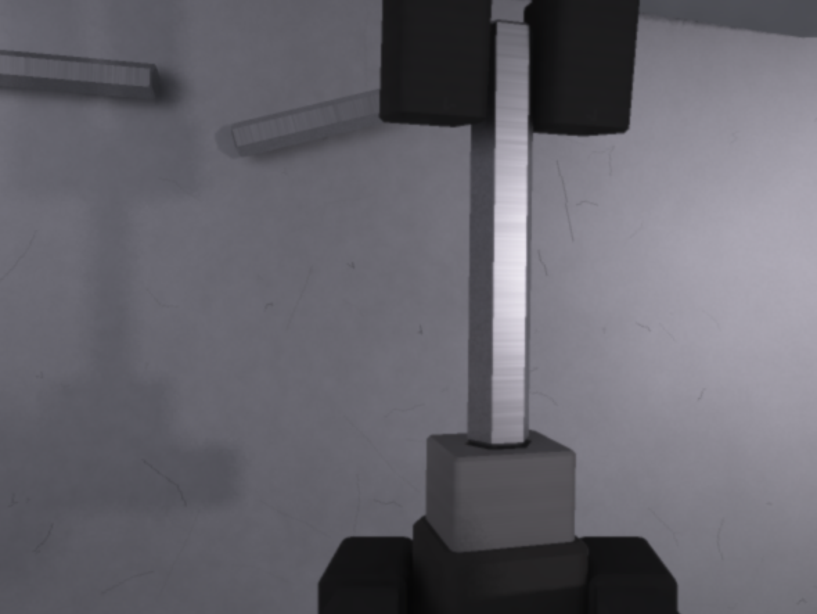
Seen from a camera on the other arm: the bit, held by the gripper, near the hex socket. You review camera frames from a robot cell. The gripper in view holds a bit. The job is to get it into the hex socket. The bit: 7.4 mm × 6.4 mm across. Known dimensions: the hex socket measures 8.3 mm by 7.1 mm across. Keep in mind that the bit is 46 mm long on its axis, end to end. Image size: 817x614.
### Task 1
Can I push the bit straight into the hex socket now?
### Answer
Yes. It's lined up and straight, so slide it straight in.
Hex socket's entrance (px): [498, 442]
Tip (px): [498, 441]
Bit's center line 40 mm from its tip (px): [502, 85]
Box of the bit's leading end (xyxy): [472, 435, 523, 446]
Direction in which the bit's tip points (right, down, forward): [-0.01, 1.00, 0.04]
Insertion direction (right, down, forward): [-0.01, 1.00, 0.04]
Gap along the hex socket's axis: 0 mm
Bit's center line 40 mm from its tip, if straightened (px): [502, 85]
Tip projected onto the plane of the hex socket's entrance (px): [498, 442]
